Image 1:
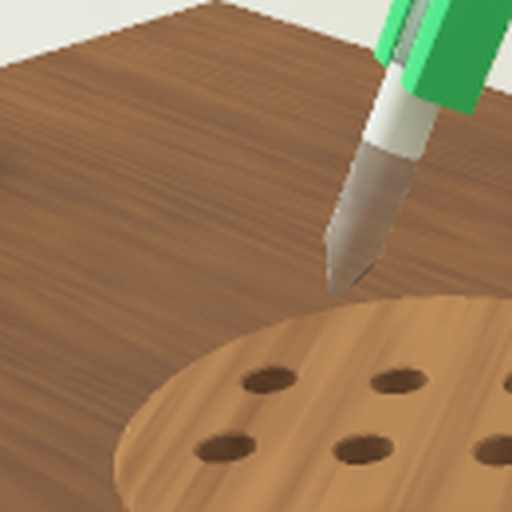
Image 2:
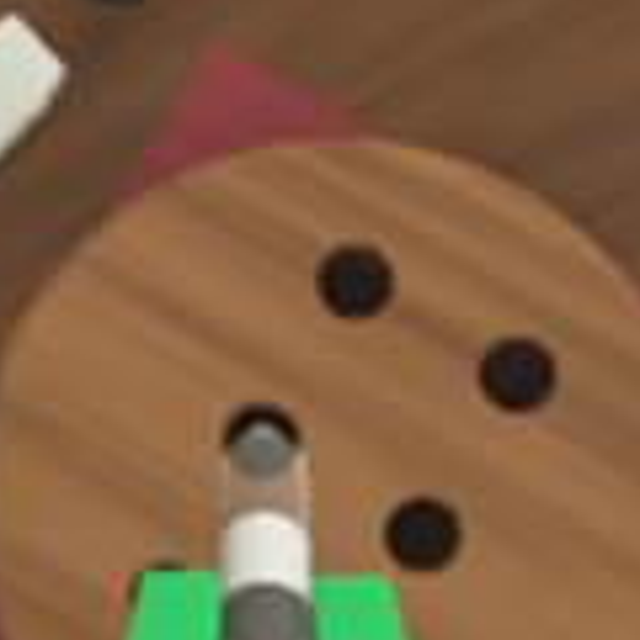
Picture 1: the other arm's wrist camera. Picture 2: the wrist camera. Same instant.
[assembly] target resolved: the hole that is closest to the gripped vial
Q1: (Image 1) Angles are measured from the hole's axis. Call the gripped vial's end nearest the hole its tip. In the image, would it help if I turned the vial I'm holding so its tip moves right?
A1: Yes

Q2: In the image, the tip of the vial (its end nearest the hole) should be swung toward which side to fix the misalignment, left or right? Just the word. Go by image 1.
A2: right

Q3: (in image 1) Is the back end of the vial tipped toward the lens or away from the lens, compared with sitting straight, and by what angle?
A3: Away from the lens, 8°

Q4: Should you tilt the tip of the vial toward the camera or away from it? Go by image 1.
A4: away

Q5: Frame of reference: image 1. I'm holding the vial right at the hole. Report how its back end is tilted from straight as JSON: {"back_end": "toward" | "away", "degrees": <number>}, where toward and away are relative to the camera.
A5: {"back_end": "away", "degrees": 8}
